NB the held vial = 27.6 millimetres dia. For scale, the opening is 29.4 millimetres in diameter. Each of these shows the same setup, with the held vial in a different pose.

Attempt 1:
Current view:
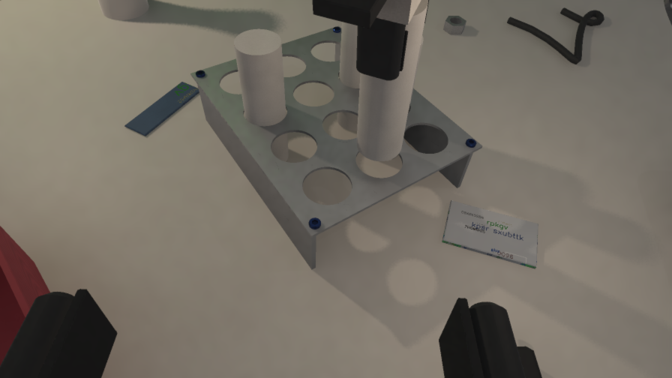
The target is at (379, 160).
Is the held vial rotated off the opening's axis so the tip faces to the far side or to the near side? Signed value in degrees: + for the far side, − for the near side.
5
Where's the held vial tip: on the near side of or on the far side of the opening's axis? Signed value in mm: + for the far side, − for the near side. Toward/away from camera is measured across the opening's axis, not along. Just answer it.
3.4
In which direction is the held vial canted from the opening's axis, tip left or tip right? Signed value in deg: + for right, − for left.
1
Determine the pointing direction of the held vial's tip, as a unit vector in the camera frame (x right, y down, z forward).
[-0.01, 0.58, 0.81]
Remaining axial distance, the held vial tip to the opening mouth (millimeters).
9.9 mm

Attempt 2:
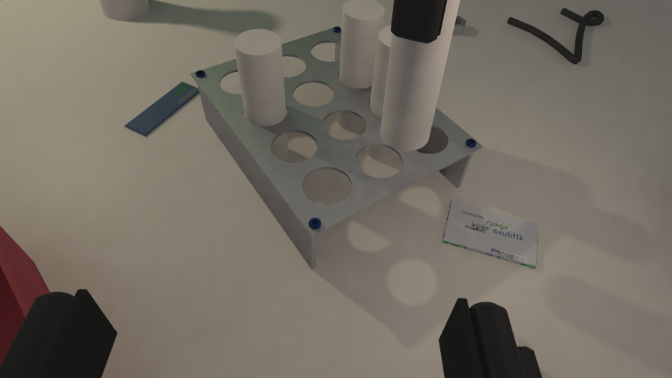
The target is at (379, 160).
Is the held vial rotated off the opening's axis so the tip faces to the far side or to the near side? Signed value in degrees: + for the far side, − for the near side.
-2
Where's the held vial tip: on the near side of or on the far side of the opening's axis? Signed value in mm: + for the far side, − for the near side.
-2.7
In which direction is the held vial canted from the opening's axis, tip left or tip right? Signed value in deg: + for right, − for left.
2
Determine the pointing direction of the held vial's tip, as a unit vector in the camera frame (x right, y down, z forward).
[-0.02, 0.67, 0.74]
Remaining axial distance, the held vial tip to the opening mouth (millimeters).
26.3 mm

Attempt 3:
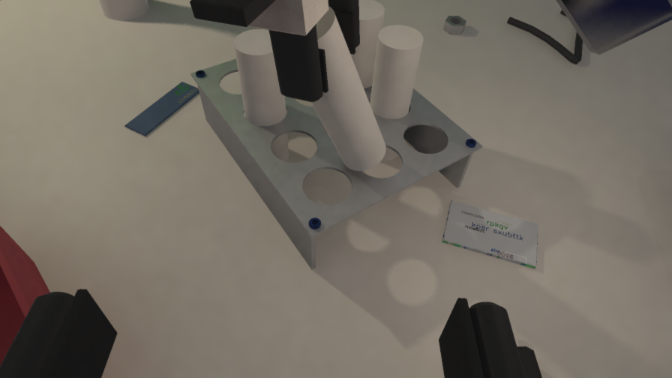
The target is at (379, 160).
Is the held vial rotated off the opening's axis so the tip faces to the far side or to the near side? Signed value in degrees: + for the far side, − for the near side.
10
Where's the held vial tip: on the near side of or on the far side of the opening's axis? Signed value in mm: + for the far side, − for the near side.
-2.5
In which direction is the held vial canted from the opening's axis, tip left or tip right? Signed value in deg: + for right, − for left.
19
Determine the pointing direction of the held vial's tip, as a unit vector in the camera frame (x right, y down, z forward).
[0.31, 0.52, 0.80]
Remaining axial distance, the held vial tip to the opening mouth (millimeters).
7.2 mm

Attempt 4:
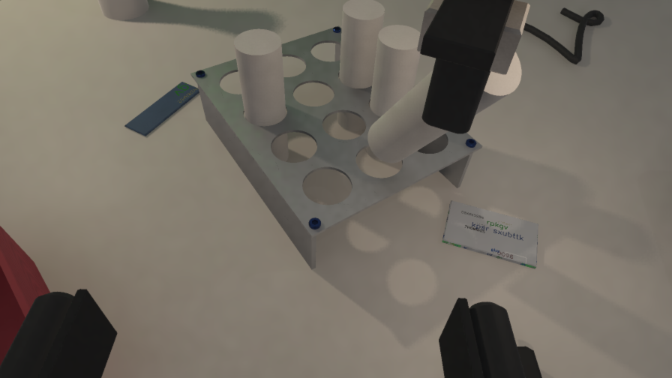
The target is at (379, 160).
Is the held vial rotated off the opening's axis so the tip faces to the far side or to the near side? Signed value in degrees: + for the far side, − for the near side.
23
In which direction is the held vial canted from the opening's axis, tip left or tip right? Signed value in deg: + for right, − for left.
-21
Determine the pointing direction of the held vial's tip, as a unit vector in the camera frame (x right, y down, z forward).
[-0.33, 0.23, 0.92]
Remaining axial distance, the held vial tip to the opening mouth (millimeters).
17.0 mm

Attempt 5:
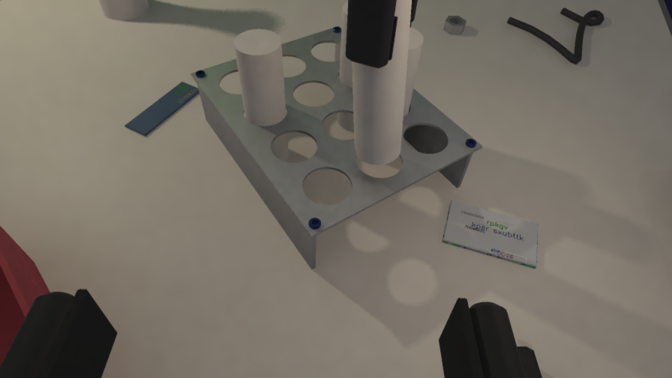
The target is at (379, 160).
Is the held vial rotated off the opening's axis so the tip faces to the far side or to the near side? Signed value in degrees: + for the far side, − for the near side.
-2
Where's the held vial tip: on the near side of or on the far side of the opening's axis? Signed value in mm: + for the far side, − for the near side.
-2.6
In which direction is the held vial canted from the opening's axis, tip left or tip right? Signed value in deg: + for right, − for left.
5
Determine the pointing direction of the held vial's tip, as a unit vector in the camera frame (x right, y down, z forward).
[0.04, 0.69, 0.73]
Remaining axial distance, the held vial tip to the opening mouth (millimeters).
11.0 mm

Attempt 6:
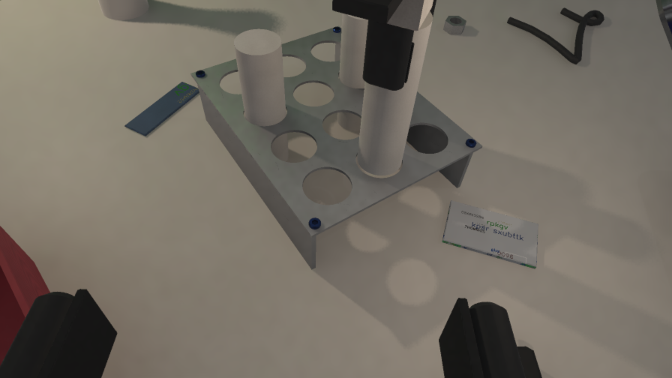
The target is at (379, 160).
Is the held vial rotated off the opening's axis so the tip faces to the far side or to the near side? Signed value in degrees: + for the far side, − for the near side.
0
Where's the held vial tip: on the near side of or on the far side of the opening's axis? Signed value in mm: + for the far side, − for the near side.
0.0
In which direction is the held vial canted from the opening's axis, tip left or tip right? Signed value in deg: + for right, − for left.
0
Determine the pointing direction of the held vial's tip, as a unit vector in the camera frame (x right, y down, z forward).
[-0.04, 0.64, 0.76]
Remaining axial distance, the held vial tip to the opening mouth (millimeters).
0.1 mm

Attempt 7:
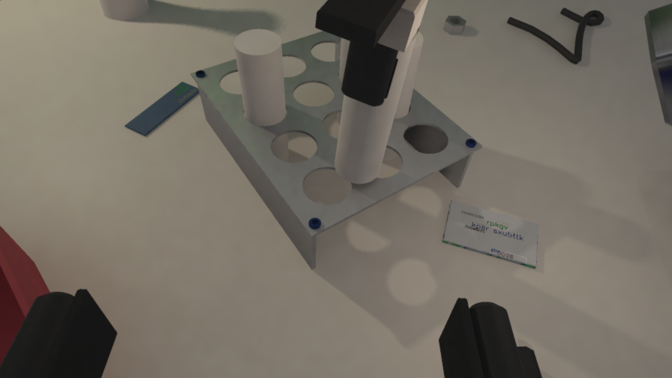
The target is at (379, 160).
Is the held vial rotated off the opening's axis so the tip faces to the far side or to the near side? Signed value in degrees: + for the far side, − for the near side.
3
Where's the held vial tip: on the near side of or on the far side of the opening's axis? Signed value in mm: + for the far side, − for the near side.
-10.0
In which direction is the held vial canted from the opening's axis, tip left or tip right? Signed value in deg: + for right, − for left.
-4
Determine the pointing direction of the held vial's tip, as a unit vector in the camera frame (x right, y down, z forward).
[-0.10, 0.59, 0.80]
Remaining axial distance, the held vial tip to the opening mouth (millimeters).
2.3 mm

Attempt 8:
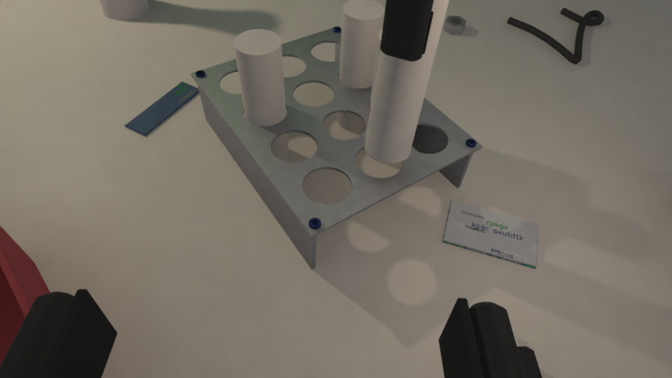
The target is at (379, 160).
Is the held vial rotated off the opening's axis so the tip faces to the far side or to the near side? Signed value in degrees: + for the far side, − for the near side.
-9
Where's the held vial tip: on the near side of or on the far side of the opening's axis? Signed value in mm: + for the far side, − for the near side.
-0.7
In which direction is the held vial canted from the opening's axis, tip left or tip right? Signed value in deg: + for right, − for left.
-2
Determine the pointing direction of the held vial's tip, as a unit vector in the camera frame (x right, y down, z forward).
[-0.10, 0.74, 0.66]
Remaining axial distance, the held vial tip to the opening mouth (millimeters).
10.6 mm
